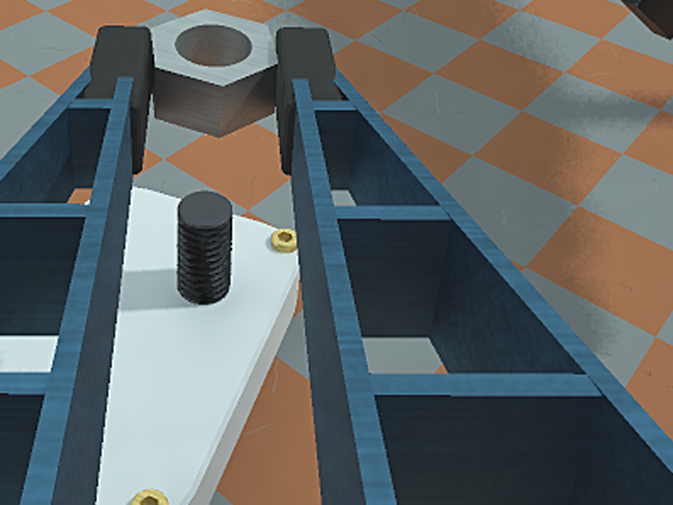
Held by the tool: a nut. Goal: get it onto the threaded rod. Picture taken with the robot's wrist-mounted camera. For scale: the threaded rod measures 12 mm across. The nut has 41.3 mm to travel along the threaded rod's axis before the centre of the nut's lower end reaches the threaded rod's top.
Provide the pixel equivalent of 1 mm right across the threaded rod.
4.8

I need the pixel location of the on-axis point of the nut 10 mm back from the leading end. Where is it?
[213, 46]

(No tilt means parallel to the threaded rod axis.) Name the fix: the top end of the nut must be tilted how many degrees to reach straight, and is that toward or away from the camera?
3 degrees away from the camera

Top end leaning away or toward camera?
toward

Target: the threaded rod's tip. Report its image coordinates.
[205, 207]

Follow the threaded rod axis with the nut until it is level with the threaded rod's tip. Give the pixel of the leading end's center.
[207, 279]

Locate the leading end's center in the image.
[210, 96]

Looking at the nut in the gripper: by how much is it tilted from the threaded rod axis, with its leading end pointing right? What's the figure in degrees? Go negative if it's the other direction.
-2

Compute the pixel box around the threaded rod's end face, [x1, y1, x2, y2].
[177, 189, 232, 226]

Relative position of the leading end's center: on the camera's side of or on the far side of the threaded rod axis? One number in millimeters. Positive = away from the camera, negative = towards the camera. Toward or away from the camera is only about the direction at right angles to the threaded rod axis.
-20

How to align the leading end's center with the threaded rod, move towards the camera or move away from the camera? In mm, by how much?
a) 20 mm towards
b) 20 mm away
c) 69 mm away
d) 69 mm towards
b
